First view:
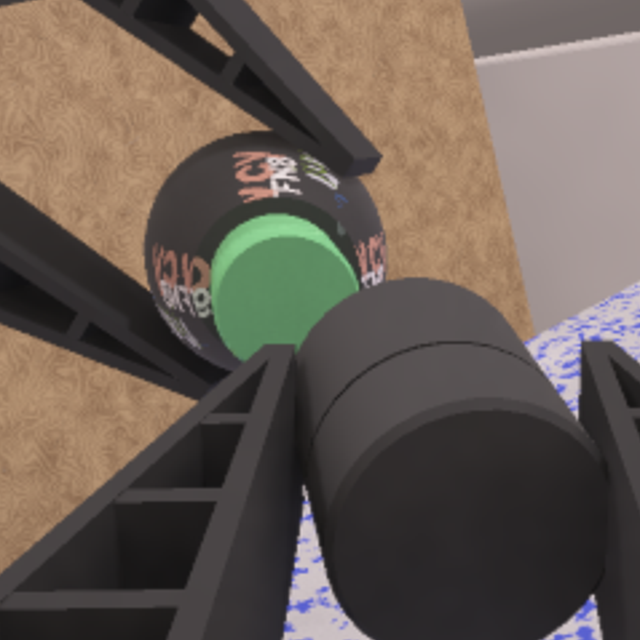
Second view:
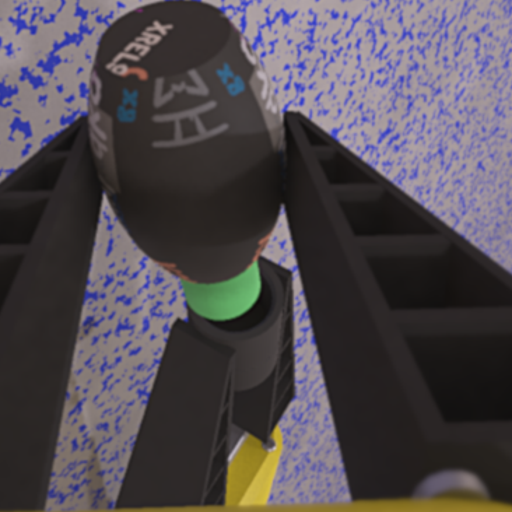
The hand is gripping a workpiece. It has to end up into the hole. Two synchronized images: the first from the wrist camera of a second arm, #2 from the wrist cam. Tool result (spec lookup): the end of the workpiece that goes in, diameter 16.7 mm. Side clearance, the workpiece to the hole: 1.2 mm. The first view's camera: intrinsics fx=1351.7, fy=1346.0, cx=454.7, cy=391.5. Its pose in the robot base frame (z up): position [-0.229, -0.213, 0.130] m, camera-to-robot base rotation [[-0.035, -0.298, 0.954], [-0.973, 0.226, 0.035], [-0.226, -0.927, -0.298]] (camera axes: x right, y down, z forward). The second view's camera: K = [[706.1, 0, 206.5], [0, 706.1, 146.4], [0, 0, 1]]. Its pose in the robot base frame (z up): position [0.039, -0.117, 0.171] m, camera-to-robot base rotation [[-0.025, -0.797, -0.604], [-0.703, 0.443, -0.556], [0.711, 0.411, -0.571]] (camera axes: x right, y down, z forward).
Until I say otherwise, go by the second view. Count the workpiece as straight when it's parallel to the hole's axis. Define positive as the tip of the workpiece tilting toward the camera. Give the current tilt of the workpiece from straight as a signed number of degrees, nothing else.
5
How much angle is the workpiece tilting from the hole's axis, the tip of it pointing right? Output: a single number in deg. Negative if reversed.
7
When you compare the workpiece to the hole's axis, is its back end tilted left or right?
left
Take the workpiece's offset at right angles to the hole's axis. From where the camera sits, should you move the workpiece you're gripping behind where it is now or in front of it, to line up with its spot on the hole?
Behind
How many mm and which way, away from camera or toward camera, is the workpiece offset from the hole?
10.1 mm toward the camera.
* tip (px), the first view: (288, 305)
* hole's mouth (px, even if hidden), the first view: (409, 393)
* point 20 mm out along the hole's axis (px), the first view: (378, 325)
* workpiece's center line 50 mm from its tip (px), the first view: (262, 243)
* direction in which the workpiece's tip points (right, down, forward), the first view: [0.19, 0.25, -0.95]
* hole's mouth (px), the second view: (234, 295)
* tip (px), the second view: (222, 288)
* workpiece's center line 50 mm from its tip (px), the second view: (183, 118)
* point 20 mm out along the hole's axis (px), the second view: (234, 251)
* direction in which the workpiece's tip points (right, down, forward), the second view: [0.15, 0.72, 0.68]
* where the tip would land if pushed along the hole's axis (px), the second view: (223, 332)
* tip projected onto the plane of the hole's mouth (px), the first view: (308, 375)
